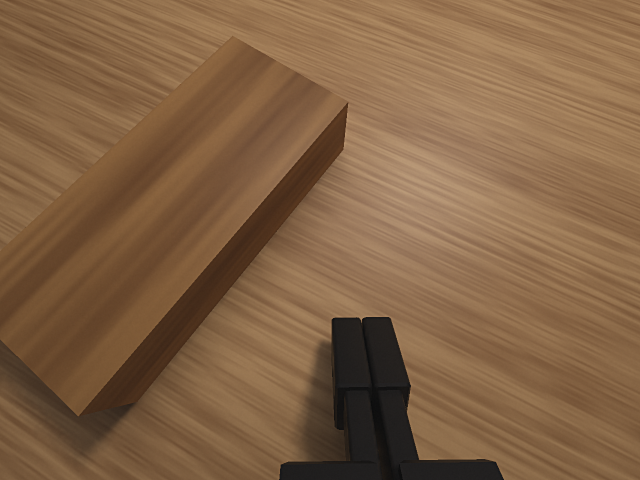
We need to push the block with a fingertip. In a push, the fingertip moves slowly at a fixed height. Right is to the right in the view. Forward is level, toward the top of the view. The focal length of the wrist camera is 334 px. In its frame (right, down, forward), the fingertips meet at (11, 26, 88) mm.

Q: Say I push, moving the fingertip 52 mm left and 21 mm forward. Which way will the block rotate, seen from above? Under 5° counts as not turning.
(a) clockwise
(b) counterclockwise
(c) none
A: a
